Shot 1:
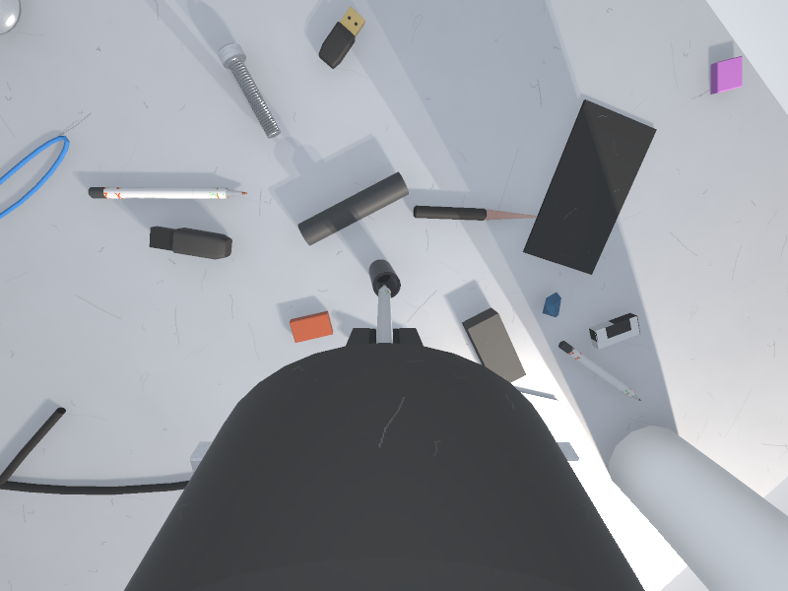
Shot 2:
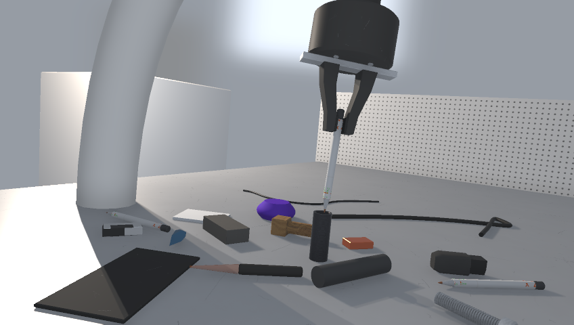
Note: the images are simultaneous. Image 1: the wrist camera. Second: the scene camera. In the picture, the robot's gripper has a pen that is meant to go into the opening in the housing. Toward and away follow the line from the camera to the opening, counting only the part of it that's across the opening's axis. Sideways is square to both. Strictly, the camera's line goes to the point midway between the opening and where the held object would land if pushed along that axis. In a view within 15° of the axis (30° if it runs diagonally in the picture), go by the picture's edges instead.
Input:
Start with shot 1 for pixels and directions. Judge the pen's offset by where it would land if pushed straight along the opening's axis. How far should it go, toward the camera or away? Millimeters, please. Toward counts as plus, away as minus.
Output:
-1.1 mm
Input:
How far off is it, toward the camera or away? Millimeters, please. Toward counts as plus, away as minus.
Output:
+1.1 mm
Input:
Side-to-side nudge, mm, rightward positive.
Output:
1.1 mm
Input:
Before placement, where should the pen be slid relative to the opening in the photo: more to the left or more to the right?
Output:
It should be slid more to the right.
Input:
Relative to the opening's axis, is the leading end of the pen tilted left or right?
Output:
Right
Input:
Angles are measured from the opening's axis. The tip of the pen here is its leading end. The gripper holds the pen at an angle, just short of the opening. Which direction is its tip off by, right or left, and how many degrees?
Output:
Right, 8 degrees
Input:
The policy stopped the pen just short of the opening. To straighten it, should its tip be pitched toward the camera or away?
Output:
Its tip should be pitched away from the camera.
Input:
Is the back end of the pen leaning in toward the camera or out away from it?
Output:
away
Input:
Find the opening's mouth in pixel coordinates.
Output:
(386, 285)
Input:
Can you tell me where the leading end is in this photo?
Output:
(384, 284)
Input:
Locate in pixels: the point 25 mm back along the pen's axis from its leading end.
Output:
(384, 299)
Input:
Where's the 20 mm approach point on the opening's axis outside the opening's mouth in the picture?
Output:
(390, 293)
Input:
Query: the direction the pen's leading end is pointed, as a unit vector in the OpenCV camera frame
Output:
[0.00, -0.34, 0.94]
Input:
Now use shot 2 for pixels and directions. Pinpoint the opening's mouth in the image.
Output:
(322, 212)
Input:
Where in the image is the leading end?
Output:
(324, 212)
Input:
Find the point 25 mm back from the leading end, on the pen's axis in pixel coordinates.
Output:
(328, 186)
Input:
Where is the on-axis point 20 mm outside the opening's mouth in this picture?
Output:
(324, 192)
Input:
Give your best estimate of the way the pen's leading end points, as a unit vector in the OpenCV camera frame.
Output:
[-0.16, 0.99, -0.03]
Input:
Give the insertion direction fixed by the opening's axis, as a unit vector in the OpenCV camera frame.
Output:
[-0.08, 0.99, 0.10]
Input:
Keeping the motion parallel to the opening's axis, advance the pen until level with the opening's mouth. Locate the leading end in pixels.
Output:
(324, 212)
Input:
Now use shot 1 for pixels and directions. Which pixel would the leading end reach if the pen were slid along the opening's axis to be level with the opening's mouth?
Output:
(384, 284)
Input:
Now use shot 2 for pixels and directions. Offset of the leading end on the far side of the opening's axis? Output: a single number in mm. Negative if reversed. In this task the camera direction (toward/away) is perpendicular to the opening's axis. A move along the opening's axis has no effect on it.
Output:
-0.2
